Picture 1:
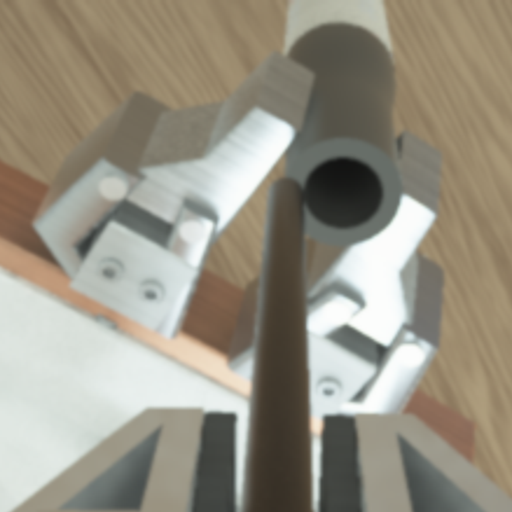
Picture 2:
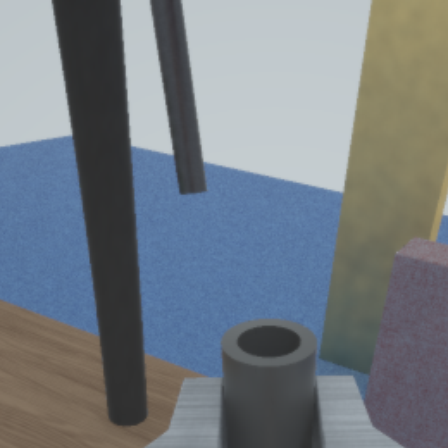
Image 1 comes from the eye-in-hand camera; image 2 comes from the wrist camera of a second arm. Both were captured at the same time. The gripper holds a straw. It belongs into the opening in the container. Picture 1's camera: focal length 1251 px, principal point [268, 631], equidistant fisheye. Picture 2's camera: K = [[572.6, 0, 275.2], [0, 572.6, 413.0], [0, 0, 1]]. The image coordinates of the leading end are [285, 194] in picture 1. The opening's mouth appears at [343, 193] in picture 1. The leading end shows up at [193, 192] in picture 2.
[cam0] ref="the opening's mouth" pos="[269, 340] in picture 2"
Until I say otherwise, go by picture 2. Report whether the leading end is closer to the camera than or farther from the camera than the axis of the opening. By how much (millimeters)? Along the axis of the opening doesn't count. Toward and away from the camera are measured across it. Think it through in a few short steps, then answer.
Picture 2: leading end at [193, 192], opening at [269, 340]
Picture 1: leading end at [285, 194], opening at [343, 193]
Let g be the gap along the axis, d the offset away from picture 2's camera, and s the offset to the right in picture 2
s ≈ -12.2 mm
In picture 2 it looks 24.7 mm out along the axis: 0.87 g + 0.49 d + 0.03 s = 24.7
In picture 1 it looks -0.1 mm out along the axis: 0.39 g - 0.77 d + 0.5 s = -0.1
Solving: g = 25.8 mm, d = 5.3 mm
Answer: 5.3 mm farther
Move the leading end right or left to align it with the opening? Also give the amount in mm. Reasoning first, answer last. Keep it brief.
Leading end at [193, 192], opening at [269, 340]
Gap along the axis ≈ 25.8 mm
Pushed straight in, it lands at [204, 329]
Its miss has a component of 64.0 px left
Scale that way ≈ 5.25 px/mm
Offset = 64.0 / 5.25 = 12.2 mm
Answer: 12.2 mm right
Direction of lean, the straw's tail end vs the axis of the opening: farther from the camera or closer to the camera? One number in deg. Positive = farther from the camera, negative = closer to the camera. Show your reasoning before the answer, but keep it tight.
If it were straight, the straw would be seen about 75° from end-on
It's seen about 85° from end-on
Its tail end leans 85 - 75 = 10° farther from the camera, so its leading end points closer to the camera
Answer: 10
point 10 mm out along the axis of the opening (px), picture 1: [344, 220]
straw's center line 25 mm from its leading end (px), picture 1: [284, 241]
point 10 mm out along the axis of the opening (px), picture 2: [268, 291]
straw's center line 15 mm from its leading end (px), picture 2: [178, 89]
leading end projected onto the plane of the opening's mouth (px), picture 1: [290, 127]
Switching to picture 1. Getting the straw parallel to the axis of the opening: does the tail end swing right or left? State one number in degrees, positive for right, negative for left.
-1
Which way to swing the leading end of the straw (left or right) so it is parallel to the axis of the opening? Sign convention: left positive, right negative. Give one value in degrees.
-1
